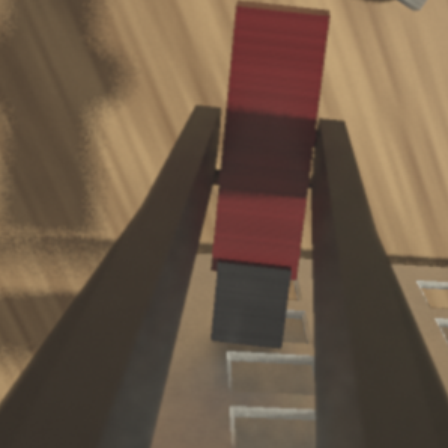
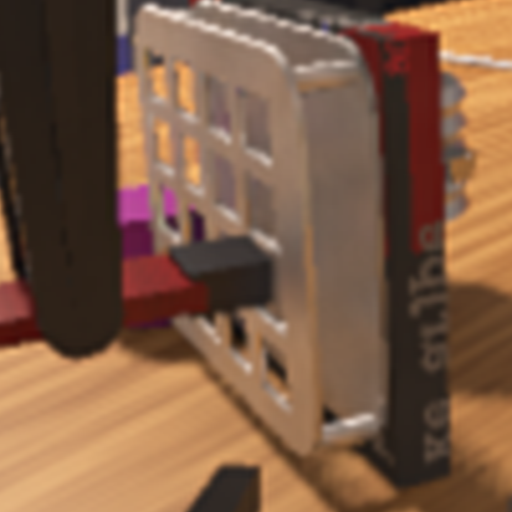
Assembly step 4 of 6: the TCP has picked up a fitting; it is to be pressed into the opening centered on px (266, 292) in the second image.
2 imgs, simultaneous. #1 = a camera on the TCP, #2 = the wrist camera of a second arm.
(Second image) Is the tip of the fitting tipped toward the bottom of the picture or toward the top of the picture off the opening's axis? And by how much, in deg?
Down, 1 deg
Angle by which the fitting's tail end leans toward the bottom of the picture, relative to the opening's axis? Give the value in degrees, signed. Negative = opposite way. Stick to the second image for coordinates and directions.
-1
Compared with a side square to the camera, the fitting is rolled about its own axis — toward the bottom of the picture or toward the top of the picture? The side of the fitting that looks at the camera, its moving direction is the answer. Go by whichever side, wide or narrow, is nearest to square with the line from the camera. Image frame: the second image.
Down
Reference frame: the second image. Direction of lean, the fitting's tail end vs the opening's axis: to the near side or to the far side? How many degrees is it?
0 deg
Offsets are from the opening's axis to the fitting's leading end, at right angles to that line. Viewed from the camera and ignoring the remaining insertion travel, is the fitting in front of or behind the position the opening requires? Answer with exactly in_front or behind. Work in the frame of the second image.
in_front
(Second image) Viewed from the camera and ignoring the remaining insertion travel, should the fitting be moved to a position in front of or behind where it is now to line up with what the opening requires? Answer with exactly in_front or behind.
behind
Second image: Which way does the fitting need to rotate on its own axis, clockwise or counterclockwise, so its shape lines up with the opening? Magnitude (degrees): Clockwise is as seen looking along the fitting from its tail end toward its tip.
Counterclockwise, 6 deg
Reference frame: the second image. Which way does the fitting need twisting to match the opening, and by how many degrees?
Counterclockwise, 6°
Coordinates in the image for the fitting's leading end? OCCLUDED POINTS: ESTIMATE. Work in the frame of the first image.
[247, 332]
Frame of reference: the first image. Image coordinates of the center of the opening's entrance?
[267, 324]
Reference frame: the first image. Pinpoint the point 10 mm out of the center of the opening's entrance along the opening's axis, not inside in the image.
[272, 282]
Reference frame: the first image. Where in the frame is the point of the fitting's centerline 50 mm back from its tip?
[272, 101]
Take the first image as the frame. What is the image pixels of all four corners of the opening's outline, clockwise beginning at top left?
[228, 308], [302, 312], [308, 341], [230, 337]
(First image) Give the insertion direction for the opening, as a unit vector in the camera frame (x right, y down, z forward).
[-0.10, 0.96, 0.26]
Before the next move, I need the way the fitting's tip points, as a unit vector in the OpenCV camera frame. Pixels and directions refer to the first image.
[-0.10, 0.95, 0.28]
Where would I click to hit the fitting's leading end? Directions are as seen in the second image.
[262, 268]
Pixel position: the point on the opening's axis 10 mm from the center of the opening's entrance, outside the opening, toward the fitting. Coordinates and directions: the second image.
[220, 301]
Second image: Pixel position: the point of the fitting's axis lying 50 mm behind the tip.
[18, 312]
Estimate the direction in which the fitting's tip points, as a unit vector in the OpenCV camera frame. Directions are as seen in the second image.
[0.91, -0.21, 0.36]
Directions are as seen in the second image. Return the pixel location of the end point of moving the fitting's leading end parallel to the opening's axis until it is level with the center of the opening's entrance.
[272, 266]
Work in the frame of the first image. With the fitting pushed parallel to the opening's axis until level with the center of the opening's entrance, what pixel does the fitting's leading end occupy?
[246, 341]
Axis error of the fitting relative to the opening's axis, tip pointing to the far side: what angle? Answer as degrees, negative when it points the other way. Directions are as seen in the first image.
+1
